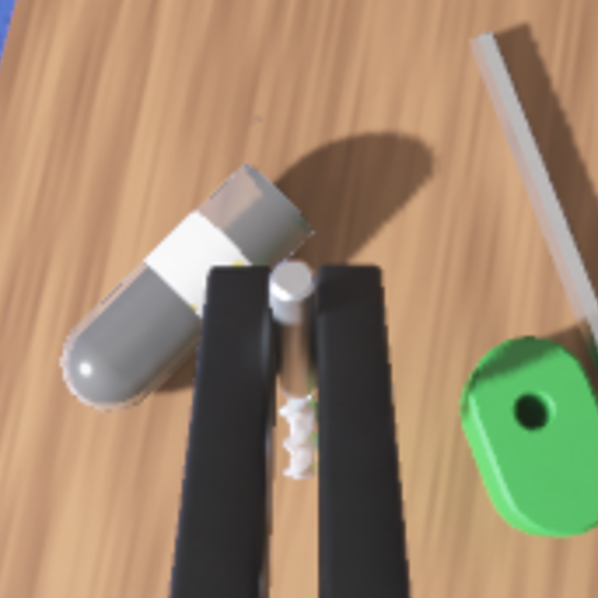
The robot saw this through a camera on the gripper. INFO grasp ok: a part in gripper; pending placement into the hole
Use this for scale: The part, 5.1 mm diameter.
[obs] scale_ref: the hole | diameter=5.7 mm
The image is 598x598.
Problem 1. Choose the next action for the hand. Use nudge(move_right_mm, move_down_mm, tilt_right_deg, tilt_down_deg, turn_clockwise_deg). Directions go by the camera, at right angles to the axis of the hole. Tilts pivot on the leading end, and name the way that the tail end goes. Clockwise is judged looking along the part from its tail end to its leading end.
nudge(37.1, -9.6, -2, 16, 0)
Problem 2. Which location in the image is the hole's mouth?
(534, 410)
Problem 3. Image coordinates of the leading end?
(300, 472)
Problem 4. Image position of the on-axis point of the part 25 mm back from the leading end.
(298, 414)
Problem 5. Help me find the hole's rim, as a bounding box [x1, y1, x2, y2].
[515, 392, 552, 428]
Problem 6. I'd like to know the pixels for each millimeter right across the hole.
6.3
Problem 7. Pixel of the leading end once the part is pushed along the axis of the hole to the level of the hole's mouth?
(301, 472)
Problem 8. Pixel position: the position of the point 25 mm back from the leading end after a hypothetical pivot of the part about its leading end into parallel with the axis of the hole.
(291, 463)
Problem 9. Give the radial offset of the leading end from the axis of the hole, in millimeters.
38.3
